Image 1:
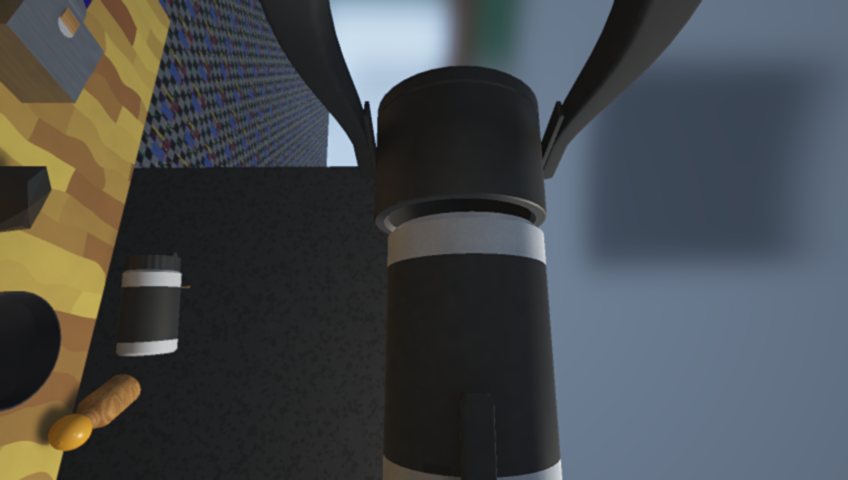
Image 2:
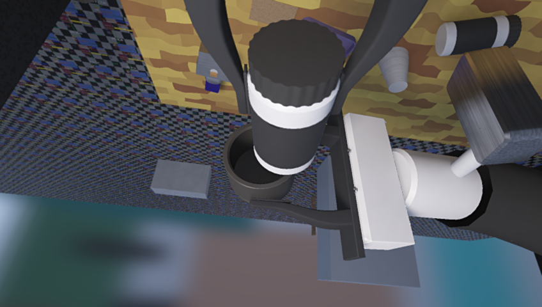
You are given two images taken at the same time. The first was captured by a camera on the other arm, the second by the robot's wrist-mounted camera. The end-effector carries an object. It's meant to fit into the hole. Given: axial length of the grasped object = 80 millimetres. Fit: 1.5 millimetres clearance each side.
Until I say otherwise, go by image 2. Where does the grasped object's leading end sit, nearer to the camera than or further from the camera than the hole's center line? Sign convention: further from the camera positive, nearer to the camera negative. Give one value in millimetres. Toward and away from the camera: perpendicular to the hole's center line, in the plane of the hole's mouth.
1
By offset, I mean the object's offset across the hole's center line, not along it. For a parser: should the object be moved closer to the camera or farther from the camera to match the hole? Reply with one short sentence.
It should be moved closer to the camera.
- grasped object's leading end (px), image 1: (464,233)
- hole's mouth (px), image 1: (458,224)
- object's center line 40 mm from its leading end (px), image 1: (468,386)
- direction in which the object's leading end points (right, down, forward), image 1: [0.00, -0.97, 0.25]
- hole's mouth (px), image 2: (261,152)
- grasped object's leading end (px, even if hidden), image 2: (284,147)
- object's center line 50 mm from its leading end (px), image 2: (290,99)
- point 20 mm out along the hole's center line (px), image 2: (260,137)
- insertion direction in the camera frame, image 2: [-0.01, 0.47, 0.88]
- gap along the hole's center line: 7 mm
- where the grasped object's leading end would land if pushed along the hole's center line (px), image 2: (284,152)
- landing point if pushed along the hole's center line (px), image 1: (463,207)
